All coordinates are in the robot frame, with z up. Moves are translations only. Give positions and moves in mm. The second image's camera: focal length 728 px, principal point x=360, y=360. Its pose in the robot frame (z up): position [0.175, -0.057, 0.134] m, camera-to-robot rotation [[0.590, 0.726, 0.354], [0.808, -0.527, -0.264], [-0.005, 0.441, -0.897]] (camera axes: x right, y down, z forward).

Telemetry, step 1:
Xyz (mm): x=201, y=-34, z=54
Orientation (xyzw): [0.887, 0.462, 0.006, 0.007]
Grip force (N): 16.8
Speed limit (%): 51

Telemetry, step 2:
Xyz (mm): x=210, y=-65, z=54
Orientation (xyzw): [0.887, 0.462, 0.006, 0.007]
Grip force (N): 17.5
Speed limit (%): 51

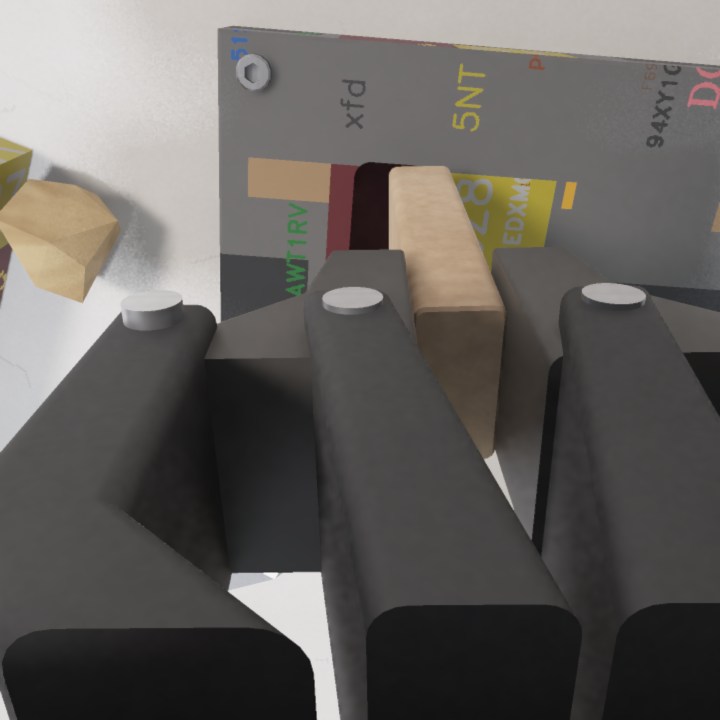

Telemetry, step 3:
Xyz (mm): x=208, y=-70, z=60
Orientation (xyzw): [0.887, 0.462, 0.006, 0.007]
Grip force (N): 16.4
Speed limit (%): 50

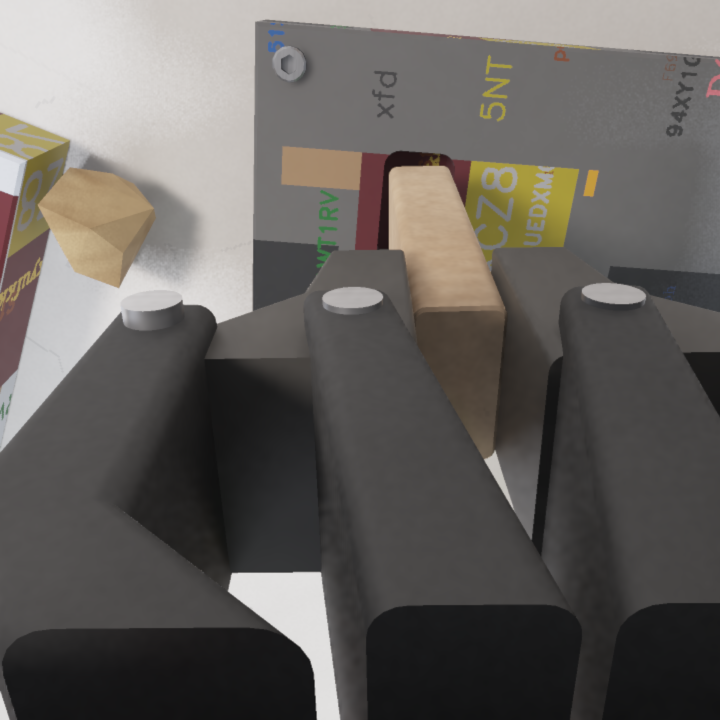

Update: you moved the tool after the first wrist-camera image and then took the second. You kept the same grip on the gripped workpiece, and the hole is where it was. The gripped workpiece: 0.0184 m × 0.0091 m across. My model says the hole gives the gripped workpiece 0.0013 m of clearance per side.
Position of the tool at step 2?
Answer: x=210, y=-65, z=54
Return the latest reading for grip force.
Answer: 16.4 N
